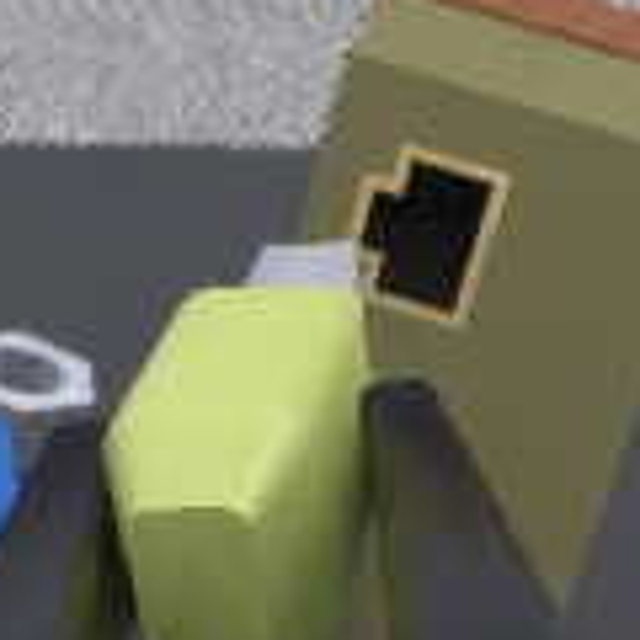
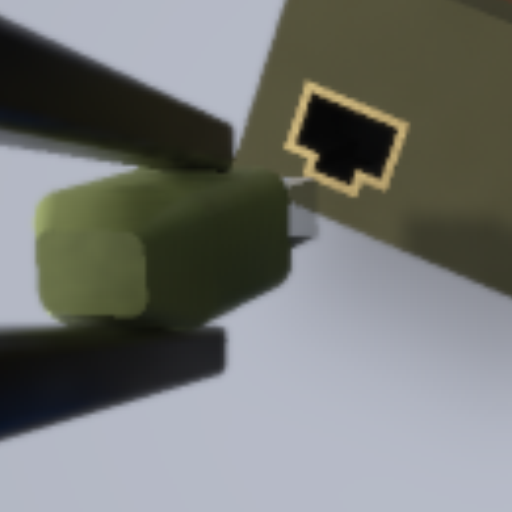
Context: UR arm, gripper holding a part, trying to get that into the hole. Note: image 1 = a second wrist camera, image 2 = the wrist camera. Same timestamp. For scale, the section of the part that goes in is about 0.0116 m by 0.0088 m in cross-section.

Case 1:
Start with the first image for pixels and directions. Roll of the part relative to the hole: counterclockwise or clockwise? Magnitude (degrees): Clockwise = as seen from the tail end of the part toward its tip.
Counterclockwise, 21 degrees
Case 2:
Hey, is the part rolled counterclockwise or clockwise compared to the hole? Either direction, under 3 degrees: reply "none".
Counterclockwise
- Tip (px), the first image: (319, 318)
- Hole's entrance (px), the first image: (432, 237)
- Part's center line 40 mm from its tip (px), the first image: (198, 588)
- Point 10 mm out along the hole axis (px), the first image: (416, 283)
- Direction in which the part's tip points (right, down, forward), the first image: [0.19, -0.47, 0.86]
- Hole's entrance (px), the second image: (346, 136)
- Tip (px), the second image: (269, 205)
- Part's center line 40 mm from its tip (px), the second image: (91, 272)
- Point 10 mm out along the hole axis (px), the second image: (316, 145)
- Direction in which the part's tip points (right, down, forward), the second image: [0.23, -0.20, 0.95]
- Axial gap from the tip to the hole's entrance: 2.05 cm
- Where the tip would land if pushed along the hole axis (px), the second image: (334, 180)
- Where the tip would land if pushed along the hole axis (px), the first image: (363, 220)
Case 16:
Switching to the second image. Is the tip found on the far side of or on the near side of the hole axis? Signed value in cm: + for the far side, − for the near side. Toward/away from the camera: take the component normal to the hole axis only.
0.35
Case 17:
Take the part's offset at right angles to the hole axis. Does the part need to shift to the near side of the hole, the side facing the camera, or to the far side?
near
